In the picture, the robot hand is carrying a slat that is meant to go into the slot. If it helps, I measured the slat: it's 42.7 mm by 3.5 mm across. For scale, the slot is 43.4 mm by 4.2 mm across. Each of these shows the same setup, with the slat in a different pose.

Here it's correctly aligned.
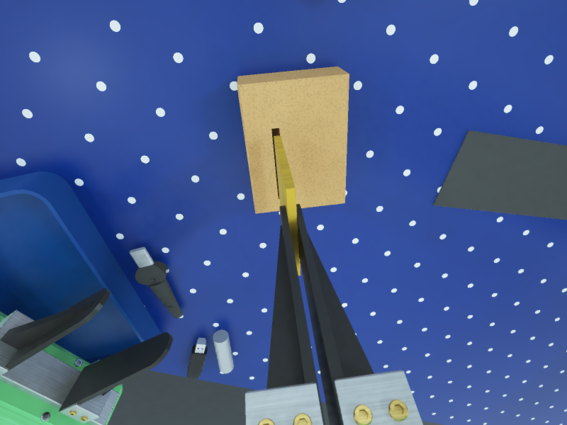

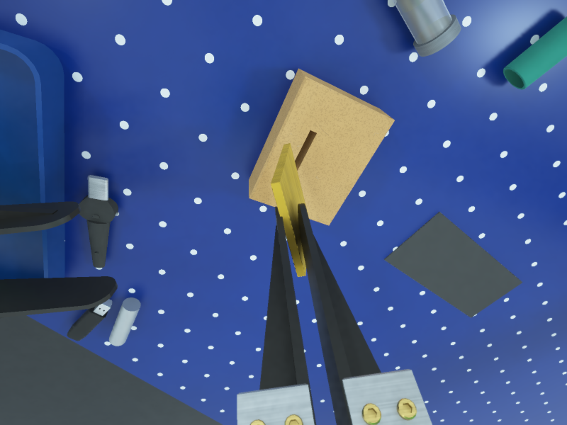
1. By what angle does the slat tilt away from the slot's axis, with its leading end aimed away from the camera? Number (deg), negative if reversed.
9
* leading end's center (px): (296, 181)
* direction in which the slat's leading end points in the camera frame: [0.09, -0.44, 0.89]

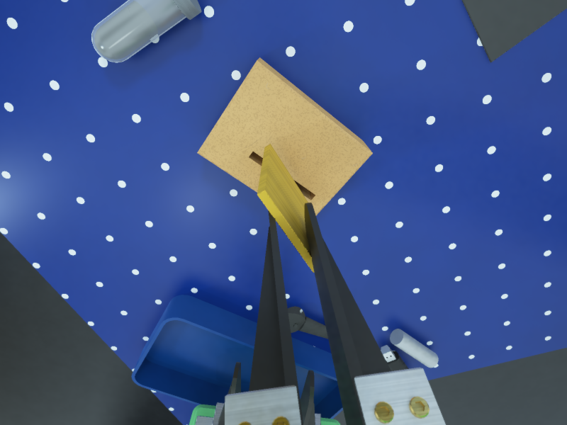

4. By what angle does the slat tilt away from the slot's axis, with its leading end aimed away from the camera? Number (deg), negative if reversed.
-1
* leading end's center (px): (288, 177)
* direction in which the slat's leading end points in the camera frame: [0.00, -0.48, 0.88]

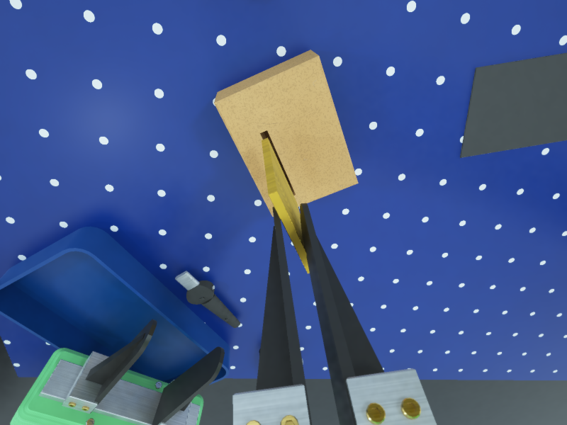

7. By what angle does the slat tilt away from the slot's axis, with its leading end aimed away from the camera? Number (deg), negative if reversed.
0
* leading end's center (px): (280, 173)
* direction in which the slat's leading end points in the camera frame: [-0.10, -0.53, 0.84]

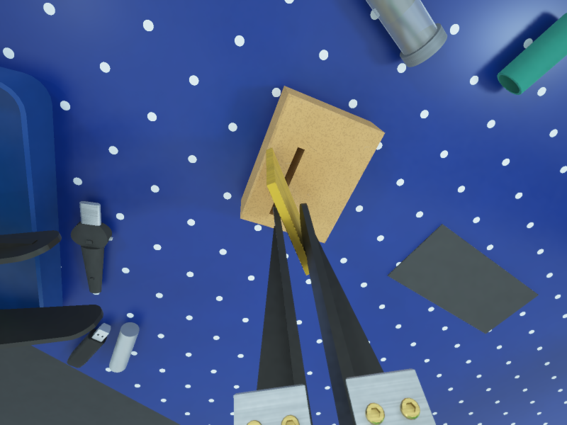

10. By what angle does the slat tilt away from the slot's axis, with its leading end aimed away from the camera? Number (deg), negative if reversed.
6
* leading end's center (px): (283, 184)
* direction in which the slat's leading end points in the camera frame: [-0.05, -0.40, 0.91]

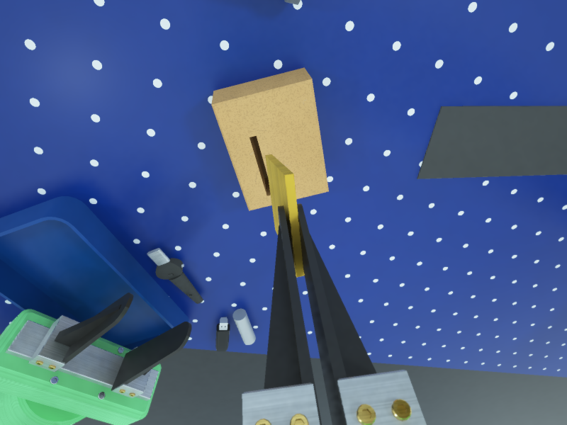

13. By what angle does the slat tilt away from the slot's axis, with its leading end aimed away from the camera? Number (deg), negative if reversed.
19
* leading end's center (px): (273, 193)
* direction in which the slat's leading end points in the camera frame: [-0.18, -0.29, 0.94]

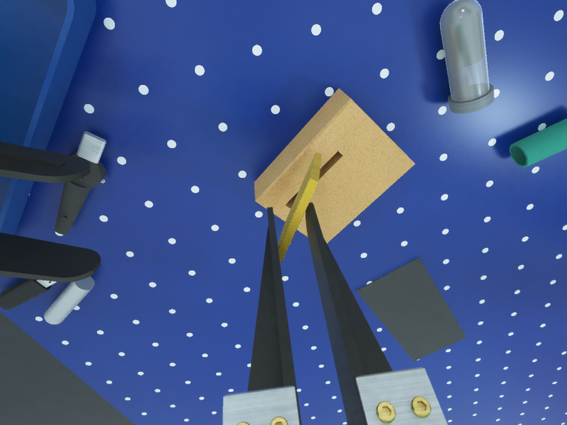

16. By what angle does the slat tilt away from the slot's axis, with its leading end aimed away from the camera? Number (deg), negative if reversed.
16
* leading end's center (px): (303, 188)
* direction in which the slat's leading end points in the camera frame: [0.13, -0.34, 0.93]
